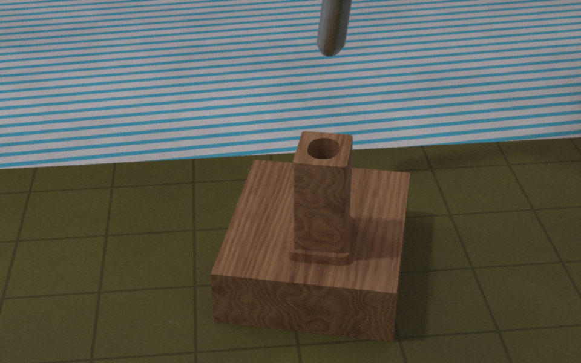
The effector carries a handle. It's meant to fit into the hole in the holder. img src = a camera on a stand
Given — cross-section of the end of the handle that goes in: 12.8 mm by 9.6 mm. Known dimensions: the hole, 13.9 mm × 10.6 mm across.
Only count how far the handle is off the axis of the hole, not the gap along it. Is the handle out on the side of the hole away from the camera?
Yes
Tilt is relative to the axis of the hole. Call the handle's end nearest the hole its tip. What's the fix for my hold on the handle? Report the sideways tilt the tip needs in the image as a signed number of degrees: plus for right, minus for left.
6°
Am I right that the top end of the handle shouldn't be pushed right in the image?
Yes
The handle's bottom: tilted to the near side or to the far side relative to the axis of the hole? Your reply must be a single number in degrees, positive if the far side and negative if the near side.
0
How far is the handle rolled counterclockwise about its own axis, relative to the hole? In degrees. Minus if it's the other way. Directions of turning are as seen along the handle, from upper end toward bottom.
-32
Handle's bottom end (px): (329, 52)
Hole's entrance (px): (323, 148)
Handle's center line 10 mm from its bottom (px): (332, 30)
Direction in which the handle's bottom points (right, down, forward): [-0.11, 0.82, 0.56]
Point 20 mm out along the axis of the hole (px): (324, 96)
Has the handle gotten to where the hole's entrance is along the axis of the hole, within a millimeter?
Yes
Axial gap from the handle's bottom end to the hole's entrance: 1 mm
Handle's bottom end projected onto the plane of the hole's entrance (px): (329, 53)
